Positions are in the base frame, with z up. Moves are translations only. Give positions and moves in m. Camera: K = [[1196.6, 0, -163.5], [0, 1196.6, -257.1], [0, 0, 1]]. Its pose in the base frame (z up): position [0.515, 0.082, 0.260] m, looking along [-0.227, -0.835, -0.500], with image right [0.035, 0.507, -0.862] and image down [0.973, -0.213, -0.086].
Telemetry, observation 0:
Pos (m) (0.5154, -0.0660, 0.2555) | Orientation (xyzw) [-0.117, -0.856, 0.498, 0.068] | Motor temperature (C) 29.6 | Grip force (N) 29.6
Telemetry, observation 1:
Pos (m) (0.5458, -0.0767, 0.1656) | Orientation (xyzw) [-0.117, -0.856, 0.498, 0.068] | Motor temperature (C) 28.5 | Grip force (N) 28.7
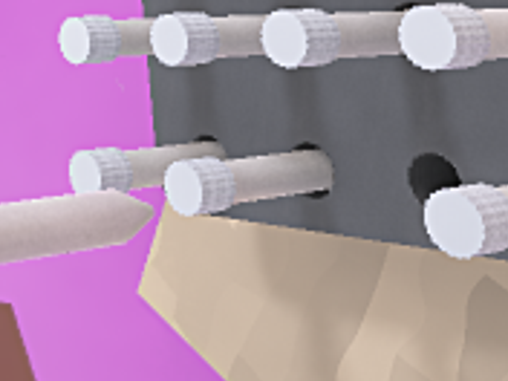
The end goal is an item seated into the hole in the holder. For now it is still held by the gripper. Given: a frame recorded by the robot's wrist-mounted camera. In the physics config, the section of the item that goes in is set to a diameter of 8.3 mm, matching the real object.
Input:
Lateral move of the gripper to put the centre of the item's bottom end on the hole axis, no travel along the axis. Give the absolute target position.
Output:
(0.5486, -0.0775, 0.1656)
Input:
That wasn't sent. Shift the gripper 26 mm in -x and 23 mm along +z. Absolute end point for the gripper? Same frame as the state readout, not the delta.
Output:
(0.5198, -0.0767, 0.1886)
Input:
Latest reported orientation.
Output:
[-0.117, -0.856, 0.498, 0.068]
